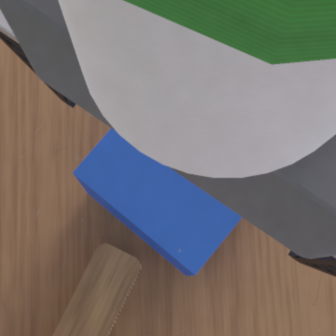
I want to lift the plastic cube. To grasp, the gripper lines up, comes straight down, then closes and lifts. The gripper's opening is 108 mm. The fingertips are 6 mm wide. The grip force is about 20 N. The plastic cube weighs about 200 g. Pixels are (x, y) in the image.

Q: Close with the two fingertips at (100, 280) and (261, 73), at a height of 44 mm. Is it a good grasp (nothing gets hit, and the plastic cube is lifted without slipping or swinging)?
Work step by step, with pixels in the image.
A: Way in: clear.
The fingers overlap it by 16 mm from their tips.
Width at the pads: 60 mm
Once gripped, the pads press on it head-on.
Weight: about 200 g
Center of mass: (180, 175), 2 mm horizontally from the middle of where it's gripped
The pads can hold that.
Answer: Yes.
